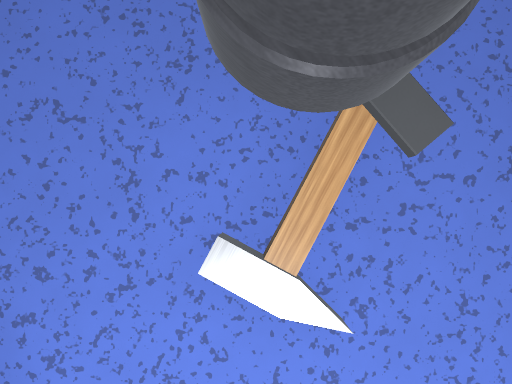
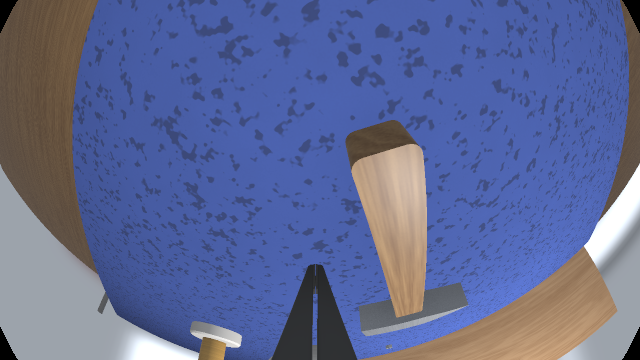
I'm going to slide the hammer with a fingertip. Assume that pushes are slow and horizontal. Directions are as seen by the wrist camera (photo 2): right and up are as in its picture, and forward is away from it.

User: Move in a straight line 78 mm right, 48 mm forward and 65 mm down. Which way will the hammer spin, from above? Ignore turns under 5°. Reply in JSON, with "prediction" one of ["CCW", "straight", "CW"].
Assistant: {"prediction": "CW"}

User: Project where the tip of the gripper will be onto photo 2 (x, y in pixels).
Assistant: [403, 306]

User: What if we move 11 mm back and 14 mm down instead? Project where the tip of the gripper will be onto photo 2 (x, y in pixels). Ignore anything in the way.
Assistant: [315, 297]

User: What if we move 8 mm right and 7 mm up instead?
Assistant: [329, 255]
